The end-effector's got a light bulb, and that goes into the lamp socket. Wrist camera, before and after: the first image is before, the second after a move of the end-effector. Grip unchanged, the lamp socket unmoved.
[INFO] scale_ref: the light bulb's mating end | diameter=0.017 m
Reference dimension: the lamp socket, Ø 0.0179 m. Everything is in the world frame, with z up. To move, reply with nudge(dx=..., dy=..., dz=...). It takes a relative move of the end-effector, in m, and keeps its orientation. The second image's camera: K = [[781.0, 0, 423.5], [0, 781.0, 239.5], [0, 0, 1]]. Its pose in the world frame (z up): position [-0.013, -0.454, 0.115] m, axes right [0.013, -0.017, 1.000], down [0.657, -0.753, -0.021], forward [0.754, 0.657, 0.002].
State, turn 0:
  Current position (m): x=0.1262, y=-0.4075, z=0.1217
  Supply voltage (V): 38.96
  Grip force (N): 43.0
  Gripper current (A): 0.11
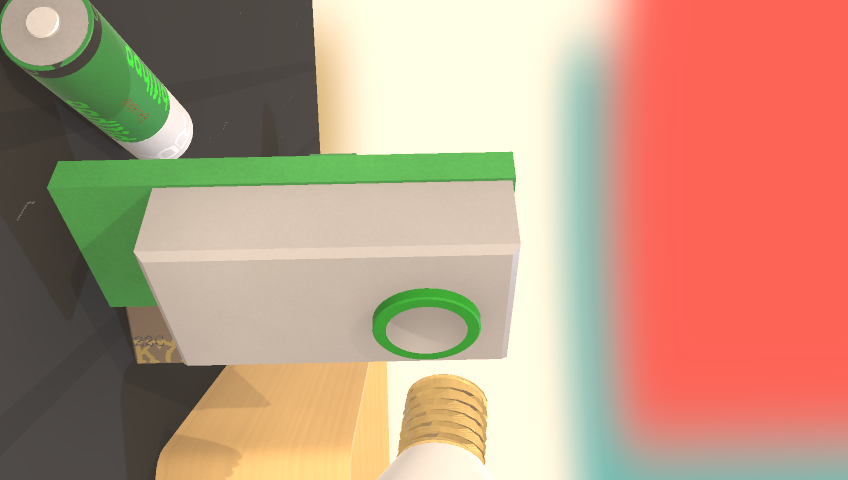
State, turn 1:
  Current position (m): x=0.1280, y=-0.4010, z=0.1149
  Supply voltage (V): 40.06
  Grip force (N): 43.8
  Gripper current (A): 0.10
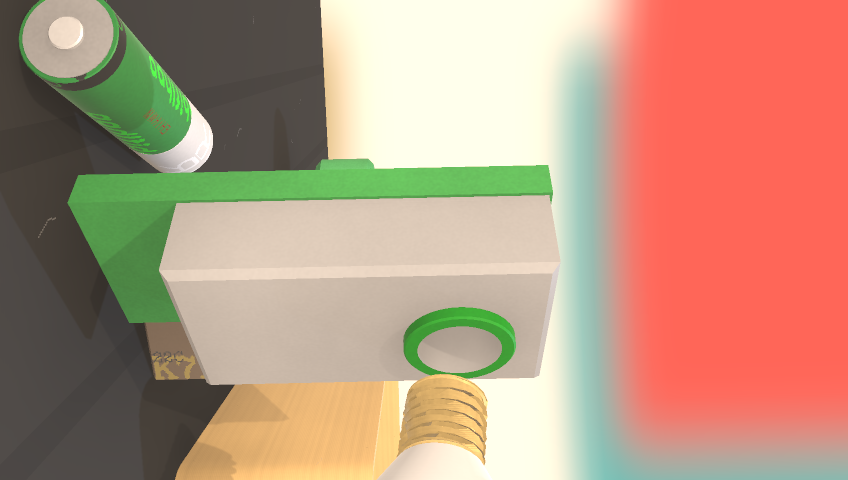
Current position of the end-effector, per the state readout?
x=0.1280, y=-0.4010, z=0.1149
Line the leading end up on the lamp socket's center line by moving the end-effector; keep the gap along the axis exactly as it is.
nudge(dx=-0.0017, dy=0.0000, dz=0.0031)
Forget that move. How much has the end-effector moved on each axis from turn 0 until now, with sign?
x=0.0018, y=0.0065, z=-0.0068
